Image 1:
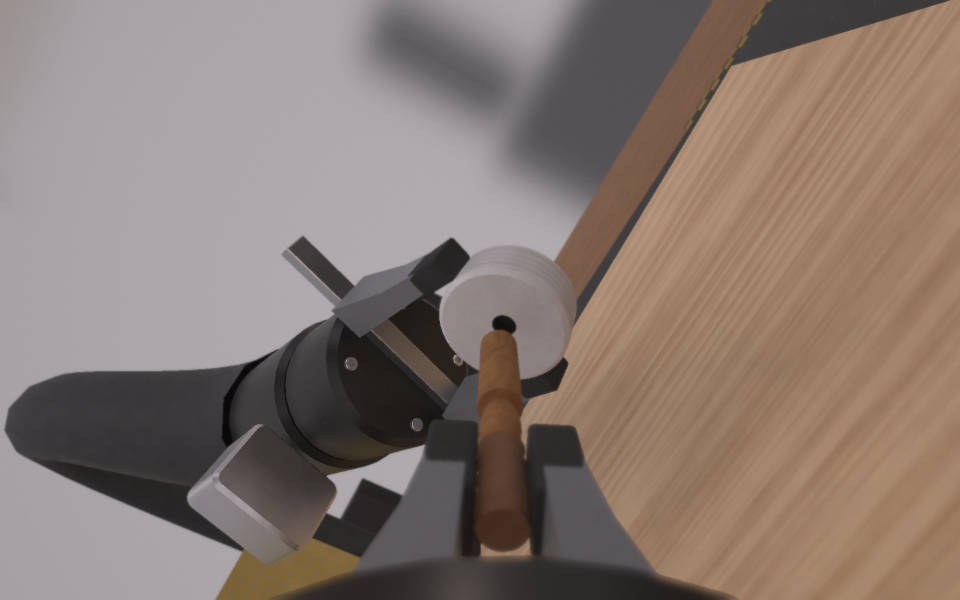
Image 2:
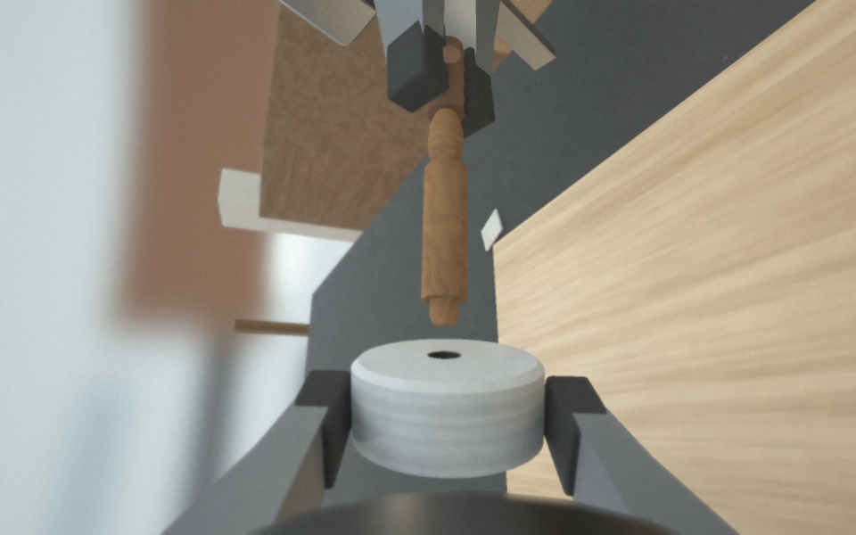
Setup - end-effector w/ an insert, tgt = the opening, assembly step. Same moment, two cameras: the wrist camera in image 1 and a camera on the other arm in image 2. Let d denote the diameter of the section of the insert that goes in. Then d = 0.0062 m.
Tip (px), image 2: (444, 325)
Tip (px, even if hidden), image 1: (498, 338)
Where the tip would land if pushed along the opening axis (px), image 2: (444, 355)
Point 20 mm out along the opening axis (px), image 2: (444, 262)
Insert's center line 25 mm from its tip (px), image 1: (499, 381)
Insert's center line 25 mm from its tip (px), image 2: (445, 217)
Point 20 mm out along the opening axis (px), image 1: (485, 368)
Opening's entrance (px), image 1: (504, 325)
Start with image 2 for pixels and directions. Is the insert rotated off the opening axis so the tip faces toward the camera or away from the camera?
Toward
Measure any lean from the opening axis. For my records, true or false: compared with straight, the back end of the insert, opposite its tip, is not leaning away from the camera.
False
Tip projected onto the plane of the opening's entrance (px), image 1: (503, 325)
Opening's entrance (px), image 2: (444, 354)
